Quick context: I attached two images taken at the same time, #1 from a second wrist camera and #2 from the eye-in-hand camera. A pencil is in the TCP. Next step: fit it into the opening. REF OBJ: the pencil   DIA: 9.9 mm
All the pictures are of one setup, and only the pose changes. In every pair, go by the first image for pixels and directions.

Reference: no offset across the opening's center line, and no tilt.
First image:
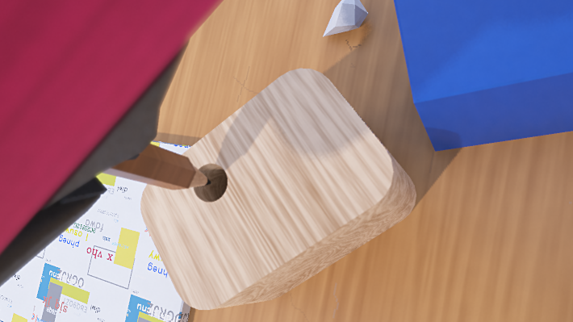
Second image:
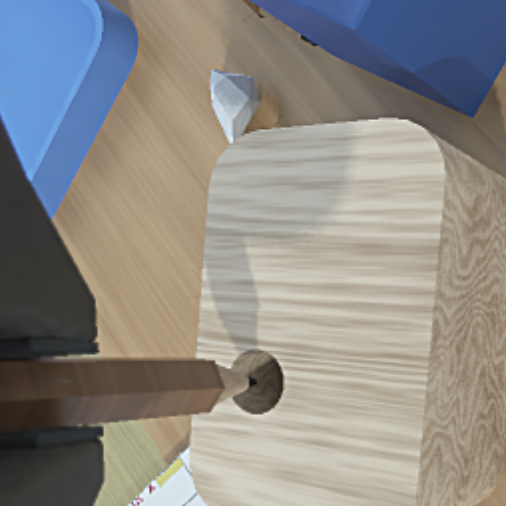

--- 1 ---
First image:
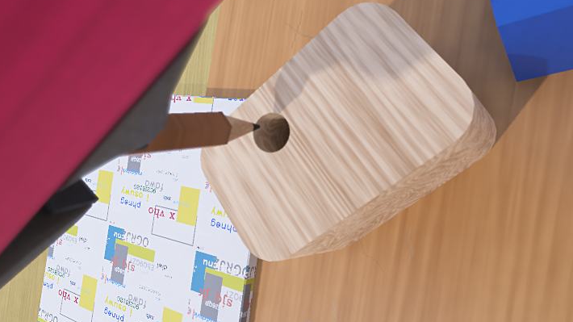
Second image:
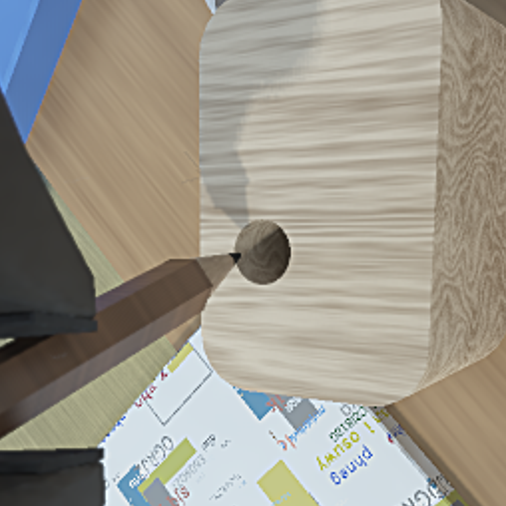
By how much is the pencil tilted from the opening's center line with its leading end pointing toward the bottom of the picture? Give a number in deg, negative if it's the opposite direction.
-12

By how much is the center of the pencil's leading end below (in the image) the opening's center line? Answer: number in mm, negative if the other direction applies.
-0.8

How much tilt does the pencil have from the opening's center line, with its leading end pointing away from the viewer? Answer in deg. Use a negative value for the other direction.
-7

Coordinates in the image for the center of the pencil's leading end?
(258, 126)

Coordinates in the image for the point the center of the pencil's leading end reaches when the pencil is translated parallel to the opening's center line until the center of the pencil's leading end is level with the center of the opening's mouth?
(267, 128)
